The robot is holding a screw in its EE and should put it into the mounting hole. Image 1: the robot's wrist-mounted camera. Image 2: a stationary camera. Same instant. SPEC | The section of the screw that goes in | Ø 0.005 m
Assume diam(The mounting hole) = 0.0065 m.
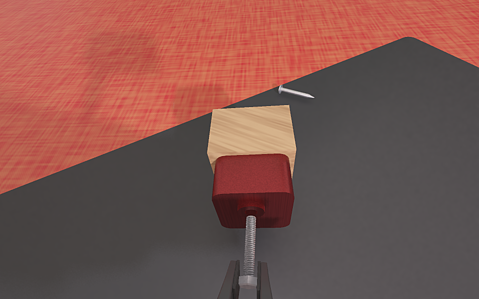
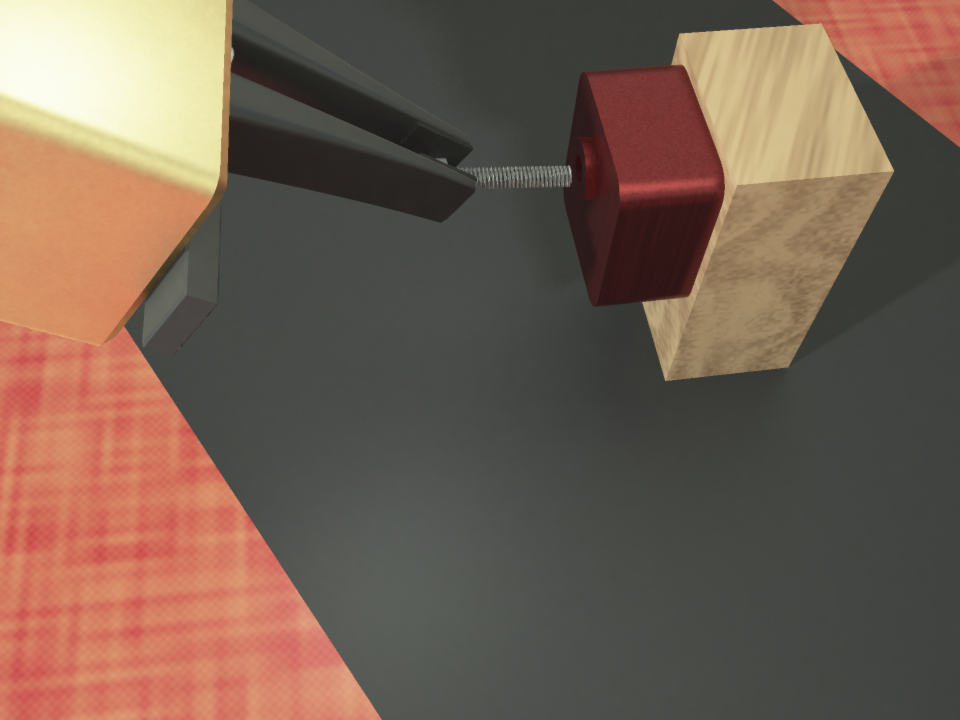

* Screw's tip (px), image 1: (251, 217)
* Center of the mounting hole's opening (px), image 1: (251, 212)
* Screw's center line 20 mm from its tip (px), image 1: (249, 259)
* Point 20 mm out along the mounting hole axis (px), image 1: (251, 254)
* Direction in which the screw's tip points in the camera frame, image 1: [0.07, -0.75, 0.65]
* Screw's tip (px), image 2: (569, 176)
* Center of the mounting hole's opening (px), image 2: (578, 169)
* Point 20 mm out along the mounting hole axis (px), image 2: (490, 176)
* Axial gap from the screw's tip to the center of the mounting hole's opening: 1.8 mm
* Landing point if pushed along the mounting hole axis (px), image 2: (577, 175)
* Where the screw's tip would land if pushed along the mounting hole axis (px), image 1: (251, 214)

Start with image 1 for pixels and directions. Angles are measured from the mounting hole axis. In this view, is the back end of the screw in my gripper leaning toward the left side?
Yes

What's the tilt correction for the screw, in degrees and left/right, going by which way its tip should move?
3° left

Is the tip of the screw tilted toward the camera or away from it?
away

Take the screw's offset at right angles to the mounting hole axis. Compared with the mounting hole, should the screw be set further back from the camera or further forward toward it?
Further forward

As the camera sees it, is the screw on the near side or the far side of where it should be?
the far side

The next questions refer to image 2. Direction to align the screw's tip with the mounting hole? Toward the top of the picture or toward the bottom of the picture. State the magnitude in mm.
Up, 1.4 mm

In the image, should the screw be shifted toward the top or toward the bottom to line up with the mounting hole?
Toward the top
